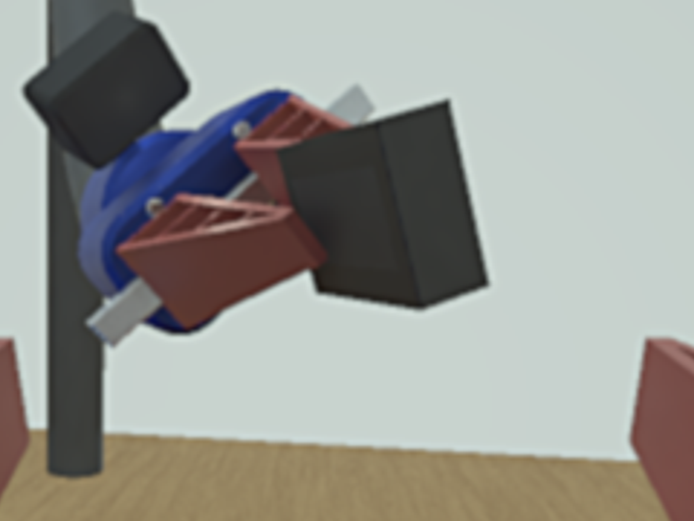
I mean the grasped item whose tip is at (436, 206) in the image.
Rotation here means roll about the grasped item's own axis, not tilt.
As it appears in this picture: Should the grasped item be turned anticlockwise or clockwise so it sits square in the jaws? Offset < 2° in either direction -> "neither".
anticlockwise
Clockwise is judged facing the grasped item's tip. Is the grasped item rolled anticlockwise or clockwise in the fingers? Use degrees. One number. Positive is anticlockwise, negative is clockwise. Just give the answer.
-24
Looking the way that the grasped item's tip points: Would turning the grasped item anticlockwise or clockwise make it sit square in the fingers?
clockwise
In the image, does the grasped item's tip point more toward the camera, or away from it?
toward
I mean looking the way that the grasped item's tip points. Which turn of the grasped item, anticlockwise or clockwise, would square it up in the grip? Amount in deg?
clockwise, 24°
